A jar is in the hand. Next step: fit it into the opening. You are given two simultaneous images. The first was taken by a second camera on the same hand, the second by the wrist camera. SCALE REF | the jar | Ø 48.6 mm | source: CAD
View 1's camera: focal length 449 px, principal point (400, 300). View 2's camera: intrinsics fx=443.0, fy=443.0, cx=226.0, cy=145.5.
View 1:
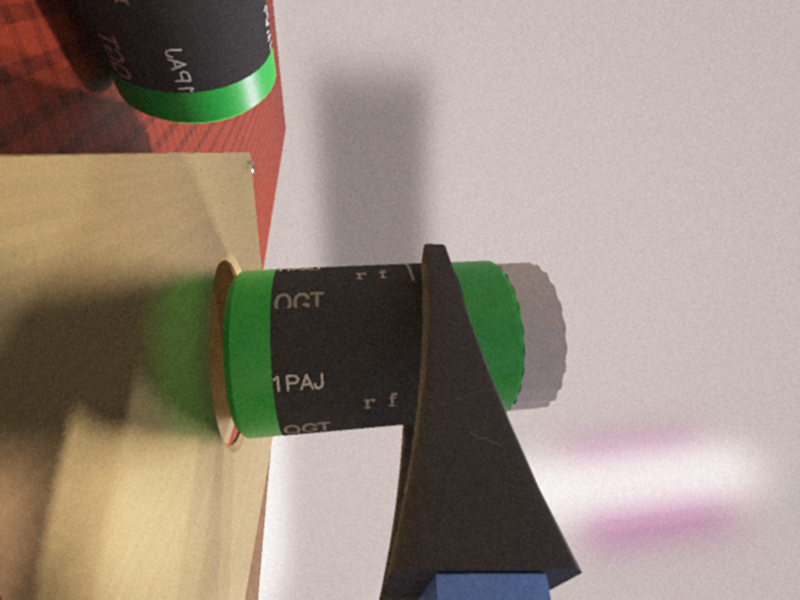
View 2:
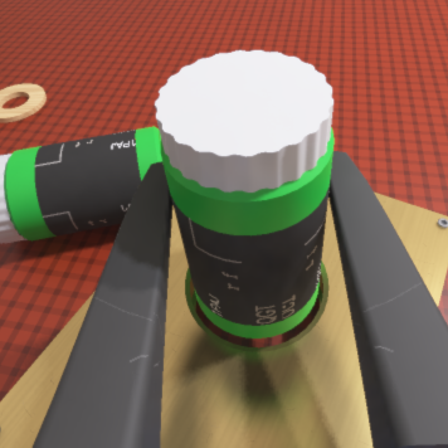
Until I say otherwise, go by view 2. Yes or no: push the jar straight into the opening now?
Yes. It's lined up and straight, so push it straight in.
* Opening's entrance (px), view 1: (235, 350)
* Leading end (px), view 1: (242, 353)
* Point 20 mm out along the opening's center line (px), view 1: (304, 345)
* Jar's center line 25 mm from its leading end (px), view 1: (328, 347)
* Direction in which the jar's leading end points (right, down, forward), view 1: [-0.99, 0.05, -0.14]
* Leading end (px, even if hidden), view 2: (255, 279)
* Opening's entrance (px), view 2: (255, 279)
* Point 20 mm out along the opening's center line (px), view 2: (254, 250)
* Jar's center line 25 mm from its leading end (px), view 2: (253, 242)
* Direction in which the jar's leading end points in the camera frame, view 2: [0.08, 0.74, 0.67]
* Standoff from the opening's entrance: 2.0 mm
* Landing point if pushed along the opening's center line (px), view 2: (256, 282)
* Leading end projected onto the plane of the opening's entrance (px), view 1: (235, 353)
